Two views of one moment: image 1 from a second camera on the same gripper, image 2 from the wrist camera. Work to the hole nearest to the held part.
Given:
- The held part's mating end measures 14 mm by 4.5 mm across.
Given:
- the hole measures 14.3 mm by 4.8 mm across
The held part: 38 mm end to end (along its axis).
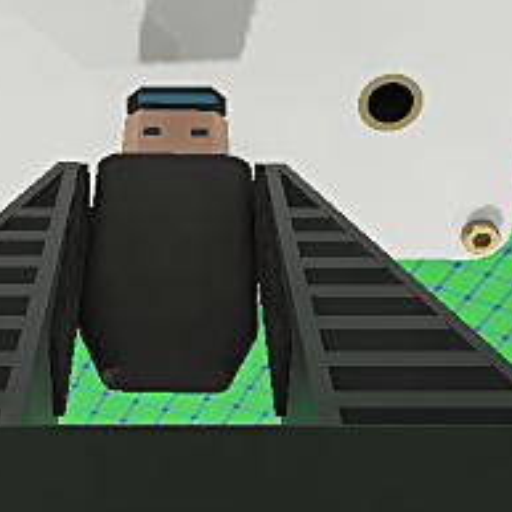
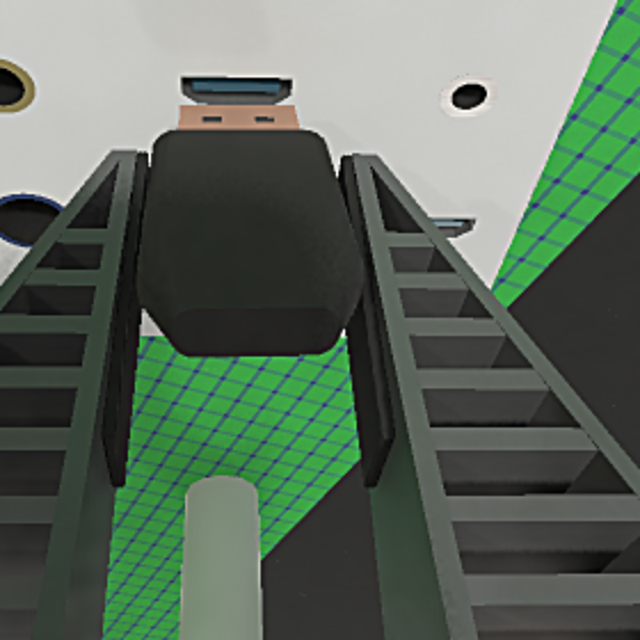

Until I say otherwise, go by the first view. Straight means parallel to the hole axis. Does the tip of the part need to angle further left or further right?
Further left
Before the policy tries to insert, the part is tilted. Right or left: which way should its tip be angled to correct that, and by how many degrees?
Left, 2 degrees
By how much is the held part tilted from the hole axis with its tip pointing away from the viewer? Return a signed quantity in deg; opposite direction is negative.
-17
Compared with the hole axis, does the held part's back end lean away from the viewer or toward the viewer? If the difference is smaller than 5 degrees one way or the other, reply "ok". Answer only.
Away
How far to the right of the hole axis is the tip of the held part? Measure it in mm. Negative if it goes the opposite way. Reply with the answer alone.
0.0
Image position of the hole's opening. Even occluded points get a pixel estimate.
[176, 101]
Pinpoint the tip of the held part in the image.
[176, 120]
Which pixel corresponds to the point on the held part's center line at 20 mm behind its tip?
[171, 241]
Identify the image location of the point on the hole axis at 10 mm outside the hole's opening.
[176, 137]
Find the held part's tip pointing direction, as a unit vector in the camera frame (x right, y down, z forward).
[0.02, -0.67, 0.75]
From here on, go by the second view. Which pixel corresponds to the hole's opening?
[236, 91]
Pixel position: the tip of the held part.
[236, 120]
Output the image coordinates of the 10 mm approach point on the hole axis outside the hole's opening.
[236, 146]
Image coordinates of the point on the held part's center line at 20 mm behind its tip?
[244, 210]
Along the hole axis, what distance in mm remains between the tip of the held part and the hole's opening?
5.5 mm
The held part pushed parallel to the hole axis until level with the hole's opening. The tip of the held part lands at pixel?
[236, 91]
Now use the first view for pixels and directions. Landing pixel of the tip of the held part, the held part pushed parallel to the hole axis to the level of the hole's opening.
[176, 101]
